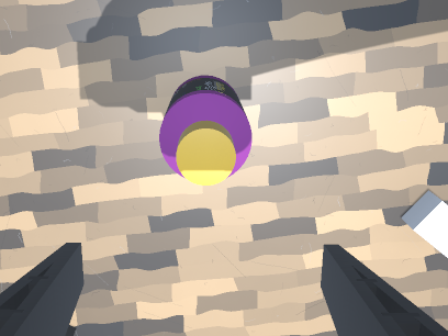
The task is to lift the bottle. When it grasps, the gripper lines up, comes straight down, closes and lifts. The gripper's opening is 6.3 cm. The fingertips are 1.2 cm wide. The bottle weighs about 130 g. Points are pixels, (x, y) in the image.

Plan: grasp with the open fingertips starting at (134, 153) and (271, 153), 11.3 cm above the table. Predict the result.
The fingers miss it, and close on air.
